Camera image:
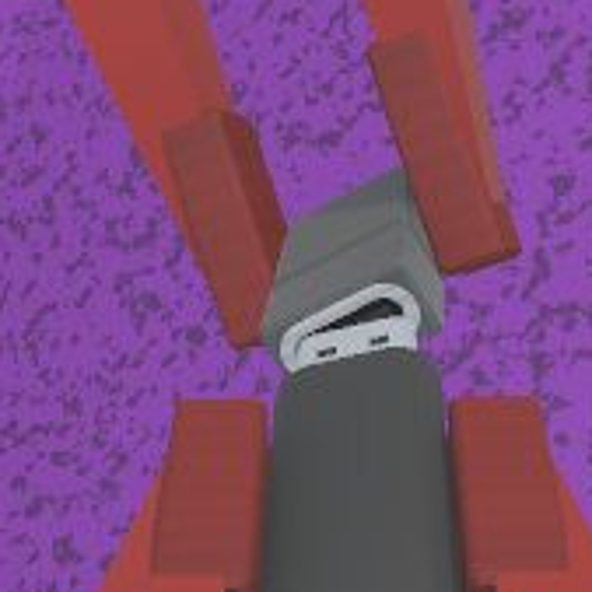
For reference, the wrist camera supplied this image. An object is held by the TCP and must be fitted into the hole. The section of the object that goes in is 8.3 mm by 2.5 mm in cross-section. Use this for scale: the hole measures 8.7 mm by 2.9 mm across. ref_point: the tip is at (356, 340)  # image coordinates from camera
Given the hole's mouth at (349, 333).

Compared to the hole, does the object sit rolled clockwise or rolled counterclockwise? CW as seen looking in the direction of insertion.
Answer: clockwise
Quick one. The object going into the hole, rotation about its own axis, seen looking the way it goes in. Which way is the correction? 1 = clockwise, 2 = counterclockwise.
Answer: 2
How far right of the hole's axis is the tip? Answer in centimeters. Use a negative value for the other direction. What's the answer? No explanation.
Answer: +0.1
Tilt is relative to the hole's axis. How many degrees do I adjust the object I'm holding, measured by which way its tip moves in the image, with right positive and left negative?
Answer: 4°
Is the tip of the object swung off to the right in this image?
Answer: No.
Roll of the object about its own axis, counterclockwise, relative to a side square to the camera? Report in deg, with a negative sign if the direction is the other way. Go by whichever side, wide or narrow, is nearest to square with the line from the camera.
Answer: +14
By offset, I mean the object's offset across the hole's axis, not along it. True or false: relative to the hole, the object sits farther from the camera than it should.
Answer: False
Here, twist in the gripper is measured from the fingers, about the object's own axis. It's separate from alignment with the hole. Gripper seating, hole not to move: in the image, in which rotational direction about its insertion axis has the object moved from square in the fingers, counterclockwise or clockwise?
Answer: Counterclockwise
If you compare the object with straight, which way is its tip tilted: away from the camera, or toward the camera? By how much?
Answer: Toward the camera, 2 degrees
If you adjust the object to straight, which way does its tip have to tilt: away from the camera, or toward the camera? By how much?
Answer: Away from the camera, 2 degrees
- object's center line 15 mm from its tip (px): (358, 452)
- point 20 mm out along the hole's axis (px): (328, 469)
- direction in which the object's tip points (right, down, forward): [0.00, -0.46, 0.89]
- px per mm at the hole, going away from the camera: 12.5
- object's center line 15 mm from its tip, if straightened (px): (341, 443)
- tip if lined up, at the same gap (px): (345, 361)
